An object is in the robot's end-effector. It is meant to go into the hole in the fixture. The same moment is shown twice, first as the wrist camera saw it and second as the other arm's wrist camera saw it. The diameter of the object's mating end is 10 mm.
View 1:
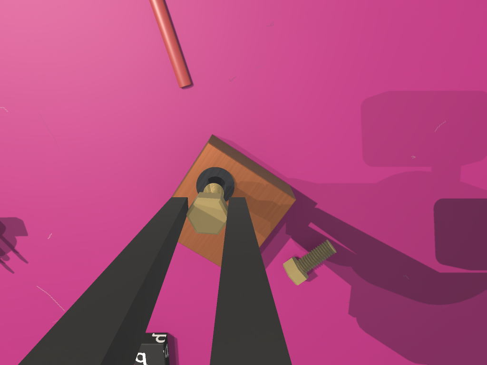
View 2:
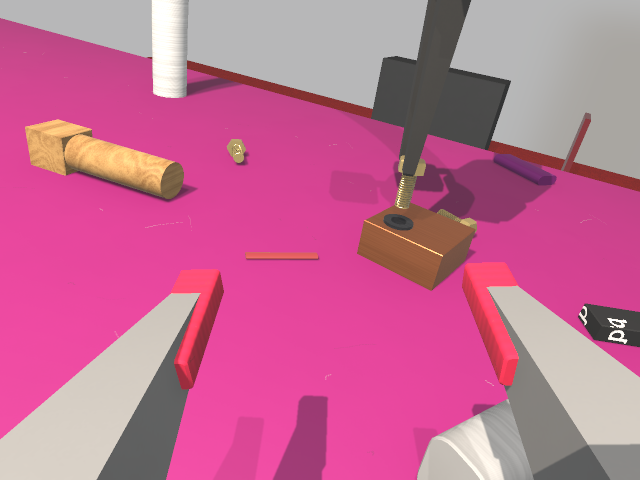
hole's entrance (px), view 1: [215, 186]
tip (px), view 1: [213, 192]
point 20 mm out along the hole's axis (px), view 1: [212, 199]
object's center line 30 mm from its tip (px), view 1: [208, 215]
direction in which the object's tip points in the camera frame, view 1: [0.00, -0.30, 0.95]
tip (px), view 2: [401, 205]
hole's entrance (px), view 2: [398, 220]
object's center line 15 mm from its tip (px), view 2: [407, 184]
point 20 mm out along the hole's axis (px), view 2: [405, 193]
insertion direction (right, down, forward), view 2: [-0.15, 0.87, 0.48]
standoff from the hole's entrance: 10.7 mm
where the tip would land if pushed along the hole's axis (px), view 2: [398, 220]
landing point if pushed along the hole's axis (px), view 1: [215, 185]
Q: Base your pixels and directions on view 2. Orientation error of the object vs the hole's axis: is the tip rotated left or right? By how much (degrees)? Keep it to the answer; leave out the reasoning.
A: 0°
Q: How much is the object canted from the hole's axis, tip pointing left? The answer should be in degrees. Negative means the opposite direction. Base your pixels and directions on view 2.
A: 0
